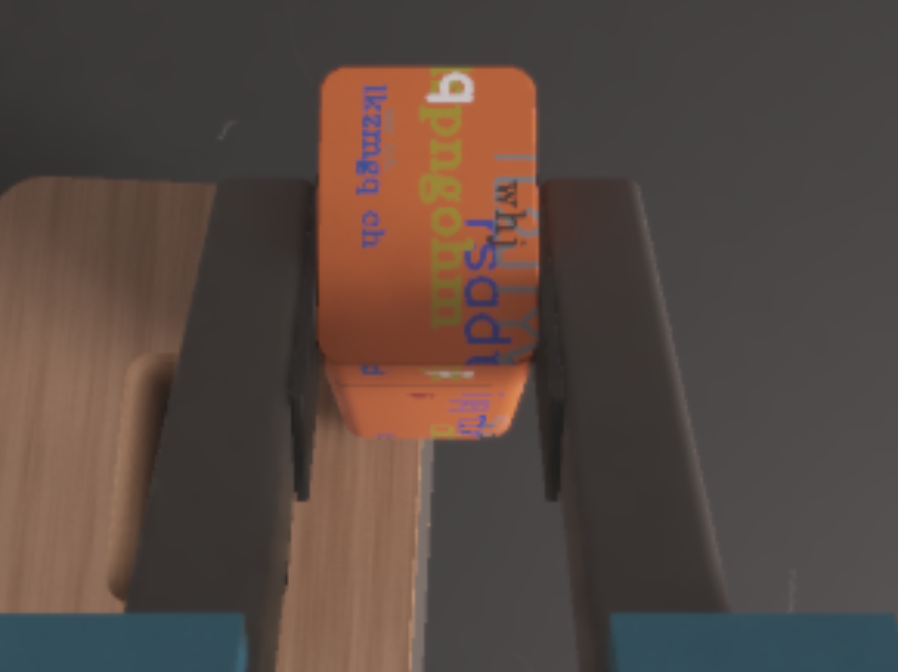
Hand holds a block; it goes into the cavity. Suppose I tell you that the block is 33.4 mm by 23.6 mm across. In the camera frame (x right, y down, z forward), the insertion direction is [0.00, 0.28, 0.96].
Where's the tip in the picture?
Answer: (427, 321)
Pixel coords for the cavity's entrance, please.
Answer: (205, 478)
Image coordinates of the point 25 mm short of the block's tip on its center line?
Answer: (427, 283)
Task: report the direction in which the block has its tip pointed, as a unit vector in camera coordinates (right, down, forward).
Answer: [0.00, 0.28, 0.96]
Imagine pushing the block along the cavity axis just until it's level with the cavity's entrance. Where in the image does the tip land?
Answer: (427, 322)
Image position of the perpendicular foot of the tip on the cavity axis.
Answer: (204, 477)
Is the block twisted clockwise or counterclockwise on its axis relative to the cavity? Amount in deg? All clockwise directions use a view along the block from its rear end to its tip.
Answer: 3 deg counterclockwise
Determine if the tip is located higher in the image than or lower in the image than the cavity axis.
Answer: Higher
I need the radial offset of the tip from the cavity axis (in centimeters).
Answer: 3.83
